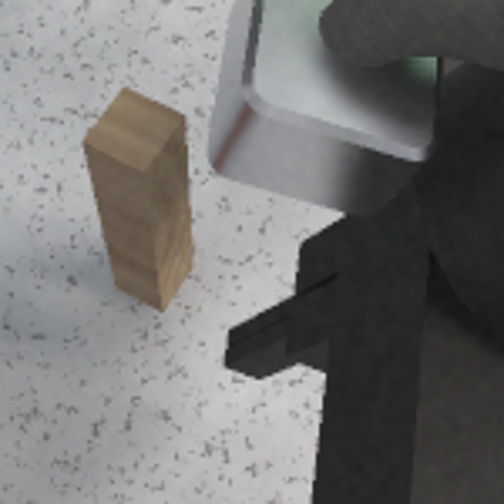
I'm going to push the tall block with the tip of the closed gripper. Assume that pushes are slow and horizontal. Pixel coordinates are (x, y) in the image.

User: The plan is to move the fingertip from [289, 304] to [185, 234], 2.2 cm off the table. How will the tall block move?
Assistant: It slides, and turns counterclockwise by about 25° (seen from above).

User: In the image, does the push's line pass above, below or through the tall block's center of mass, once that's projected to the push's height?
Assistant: Above it

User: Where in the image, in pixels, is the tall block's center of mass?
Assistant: [146, 213]
